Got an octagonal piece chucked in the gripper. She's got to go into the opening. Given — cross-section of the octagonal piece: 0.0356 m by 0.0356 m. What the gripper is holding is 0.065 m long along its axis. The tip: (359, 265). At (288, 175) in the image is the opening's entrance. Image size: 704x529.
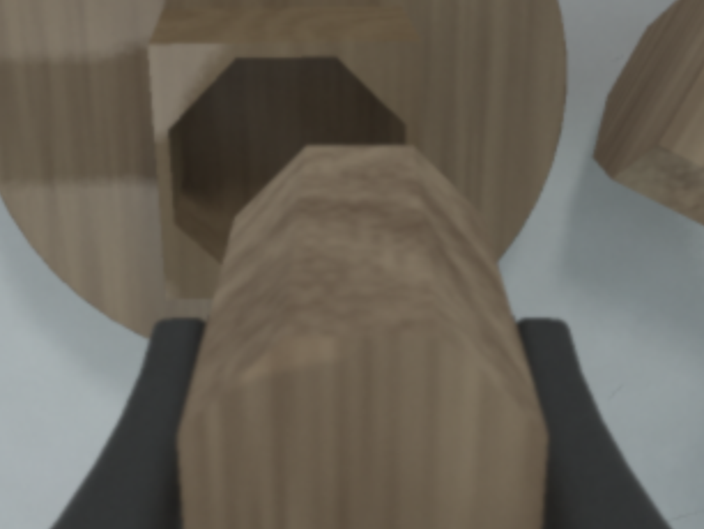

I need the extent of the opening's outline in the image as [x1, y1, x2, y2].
[169, 56, 405, 284]
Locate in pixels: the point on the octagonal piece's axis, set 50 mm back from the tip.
(361, 428)
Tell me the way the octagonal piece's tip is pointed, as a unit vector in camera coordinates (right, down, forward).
[-0.01, -0.43, 0.90]
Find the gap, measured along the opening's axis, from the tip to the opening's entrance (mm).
19.4 mm
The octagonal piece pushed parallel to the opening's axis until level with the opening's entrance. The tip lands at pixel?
(351, 222)
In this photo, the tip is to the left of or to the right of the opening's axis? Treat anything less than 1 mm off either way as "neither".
right
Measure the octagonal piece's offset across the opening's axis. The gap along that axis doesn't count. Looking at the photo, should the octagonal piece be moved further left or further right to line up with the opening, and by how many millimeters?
Further left, 8.7 mm
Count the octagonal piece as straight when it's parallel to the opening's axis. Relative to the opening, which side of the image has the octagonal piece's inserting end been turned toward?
Right
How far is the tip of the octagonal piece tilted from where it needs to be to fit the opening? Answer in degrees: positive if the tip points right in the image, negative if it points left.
+3.7°
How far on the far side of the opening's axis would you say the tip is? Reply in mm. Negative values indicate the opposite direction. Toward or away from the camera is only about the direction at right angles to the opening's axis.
9.1
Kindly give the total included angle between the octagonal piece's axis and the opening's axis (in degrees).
3.7 deg
